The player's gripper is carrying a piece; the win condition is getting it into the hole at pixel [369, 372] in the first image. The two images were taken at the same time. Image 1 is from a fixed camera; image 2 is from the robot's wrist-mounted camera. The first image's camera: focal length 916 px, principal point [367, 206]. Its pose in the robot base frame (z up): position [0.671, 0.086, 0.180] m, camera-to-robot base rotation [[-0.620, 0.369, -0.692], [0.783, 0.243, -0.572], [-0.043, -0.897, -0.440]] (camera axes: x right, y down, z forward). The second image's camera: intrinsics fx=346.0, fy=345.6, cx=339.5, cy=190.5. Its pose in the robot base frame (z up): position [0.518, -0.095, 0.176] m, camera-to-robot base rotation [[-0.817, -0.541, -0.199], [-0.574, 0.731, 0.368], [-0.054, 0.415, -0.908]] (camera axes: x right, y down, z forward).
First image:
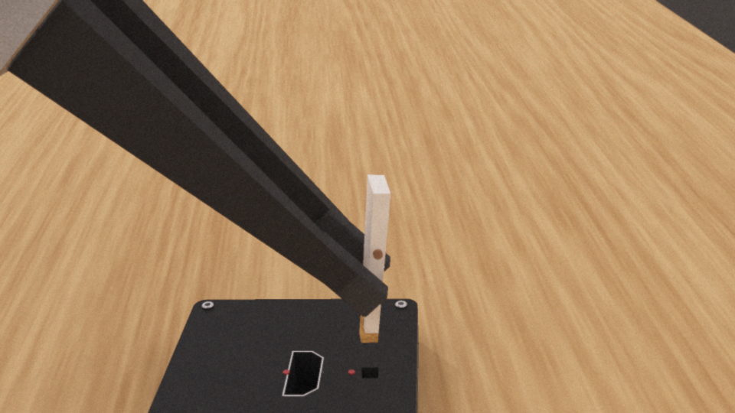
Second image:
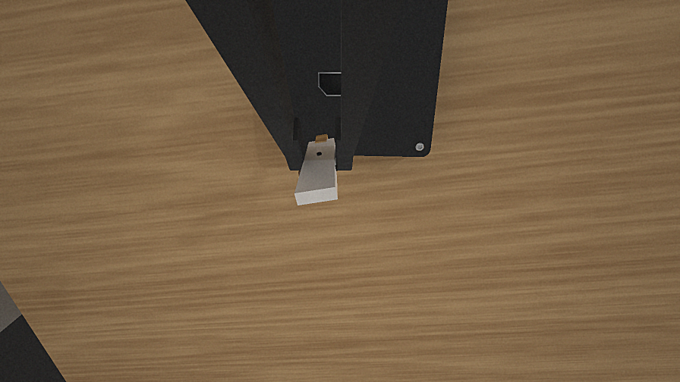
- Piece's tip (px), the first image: [368, 338]
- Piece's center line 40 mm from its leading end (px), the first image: [377, 208]
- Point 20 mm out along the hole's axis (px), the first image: [366, 316]
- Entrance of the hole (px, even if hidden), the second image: [343, 127]
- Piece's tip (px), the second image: [322, 139]
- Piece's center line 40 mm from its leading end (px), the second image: [317, 185]
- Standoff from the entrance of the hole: 18 mm
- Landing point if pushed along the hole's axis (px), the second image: [326, 129]
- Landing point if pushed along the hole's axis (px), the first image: [371, 389]
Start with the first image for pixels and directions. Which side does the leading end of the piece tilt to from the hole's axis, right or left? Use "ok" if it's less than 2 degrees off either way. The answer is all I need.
Left
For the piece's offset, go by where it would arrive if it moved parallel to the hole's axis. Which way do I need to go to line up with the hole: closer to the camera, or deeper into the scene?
Deeper into the scene.
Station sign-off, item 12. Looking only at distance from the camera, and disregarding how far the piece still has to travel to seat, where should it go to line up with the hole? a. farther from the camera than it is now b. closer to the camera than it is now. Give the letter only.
a
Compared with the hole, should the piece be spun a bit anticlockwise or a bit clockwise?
clockwise
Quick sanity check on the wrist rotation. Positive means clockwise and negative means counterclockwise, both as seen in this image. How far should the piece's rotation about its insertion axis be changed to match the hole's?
10.1°
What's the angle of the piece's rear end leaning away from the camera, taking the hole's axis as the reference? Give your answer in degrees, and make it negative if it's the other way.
2.6
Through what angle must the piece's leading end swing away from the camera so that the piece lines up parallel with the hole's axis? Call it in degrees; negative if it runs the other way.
2.6
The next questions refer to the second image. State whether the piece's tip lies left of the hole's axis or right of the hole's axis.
Left
